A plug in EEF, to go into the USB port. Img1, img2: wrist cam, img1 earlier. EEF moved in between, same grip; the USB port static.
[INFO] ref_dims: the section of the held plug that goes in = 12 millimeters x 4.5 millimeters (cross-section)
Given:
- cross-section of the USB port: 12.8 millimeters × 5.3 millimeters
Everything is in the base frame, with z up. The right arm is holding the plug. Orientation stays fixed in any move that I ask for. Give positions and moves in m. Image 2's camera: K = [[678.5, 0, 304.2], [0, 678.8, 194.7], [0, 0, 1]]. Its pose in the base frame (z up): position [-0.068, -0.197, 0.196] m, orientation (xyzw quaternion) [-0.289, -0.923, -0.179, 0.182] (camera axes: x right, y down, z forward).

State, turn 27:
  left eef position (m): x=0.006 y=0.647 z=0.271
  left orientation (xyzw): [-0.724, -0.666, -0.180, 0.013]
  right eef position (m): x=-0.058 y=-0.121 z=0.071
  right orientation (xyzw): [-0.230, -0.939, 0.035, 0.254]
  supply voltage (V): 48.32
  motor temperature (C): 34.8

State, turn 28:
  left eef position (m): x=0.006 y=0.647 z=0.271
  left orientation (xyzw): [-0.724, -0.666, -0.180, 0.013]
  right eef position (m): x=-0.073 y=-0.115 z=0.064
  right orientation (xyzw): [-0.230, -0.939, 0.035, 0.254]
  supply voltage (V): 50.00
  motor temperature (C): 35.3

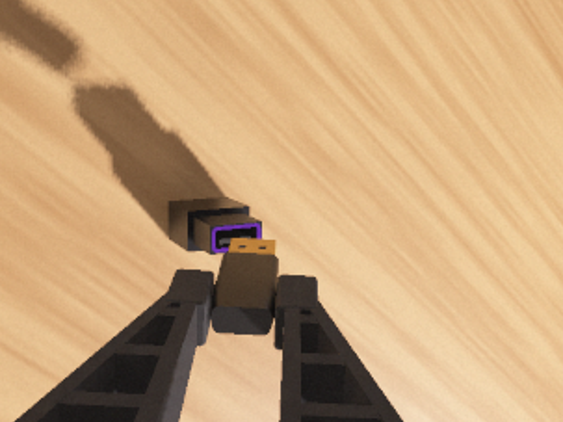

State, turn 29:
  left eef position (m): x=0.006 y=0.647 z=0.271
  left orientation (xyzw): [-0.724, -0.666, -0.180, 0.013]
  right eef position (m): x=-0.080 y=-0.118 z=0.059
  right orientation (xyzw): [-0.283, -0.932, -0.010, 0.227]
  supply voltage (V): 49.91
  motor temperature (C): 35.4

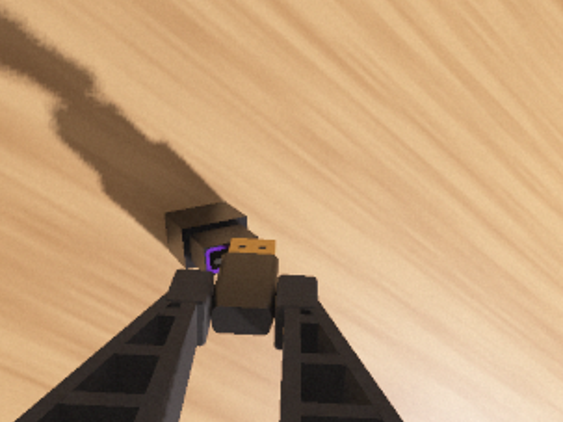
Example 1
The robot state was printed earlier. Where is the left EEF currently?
x=0.006 y=0.647 z=0.271
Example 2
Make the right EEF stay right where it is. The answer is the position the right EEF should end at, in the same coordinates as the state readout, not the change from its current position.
x=-0.080 y=-0.118 z=0.059
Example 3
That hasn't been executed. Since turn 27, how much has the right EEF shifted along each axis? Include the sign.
x=-0.022 y=0.003 z=-0.012
